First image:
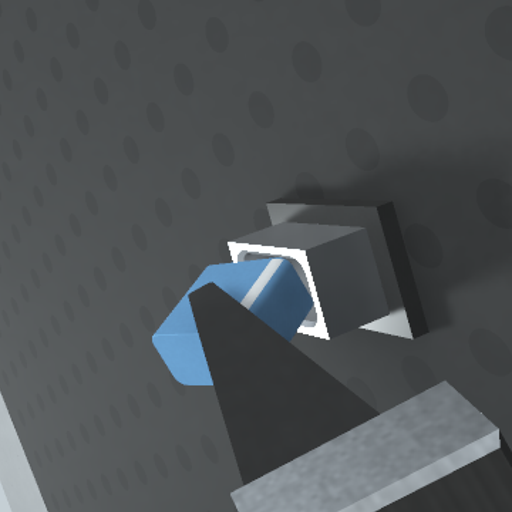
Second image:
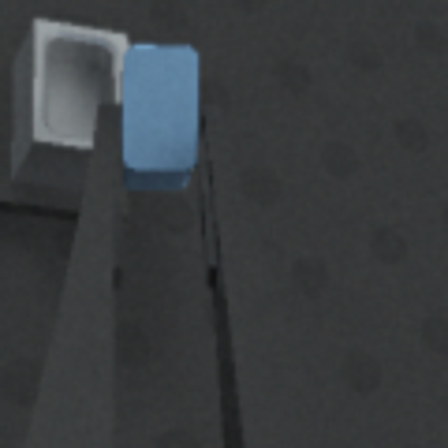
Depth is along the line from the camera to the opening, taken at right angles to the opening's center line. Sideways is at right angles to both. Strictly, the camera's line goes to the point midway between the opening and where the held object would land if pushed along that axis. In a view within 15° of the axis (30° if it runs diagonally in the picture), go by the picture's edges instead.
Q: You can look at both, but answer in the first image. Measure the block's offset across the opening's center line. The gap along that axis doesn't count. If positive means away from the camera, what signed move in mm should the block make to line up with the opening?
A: +18.5 mm

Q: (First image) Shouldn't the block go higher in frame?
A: No

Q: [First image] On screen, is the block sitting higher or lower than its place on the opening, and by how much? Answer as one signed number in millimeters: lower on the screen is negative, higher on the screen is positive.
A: +1.5 mm

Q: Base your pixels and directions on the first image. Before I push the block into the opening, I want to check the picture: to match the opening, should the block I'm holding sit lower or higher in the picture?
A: lower

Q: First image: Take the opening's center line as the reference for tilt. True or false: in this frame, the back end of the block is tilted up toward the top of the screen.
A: False

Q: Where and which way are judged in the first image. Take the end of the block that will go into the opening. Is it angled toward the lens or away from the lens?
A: Away from the lens
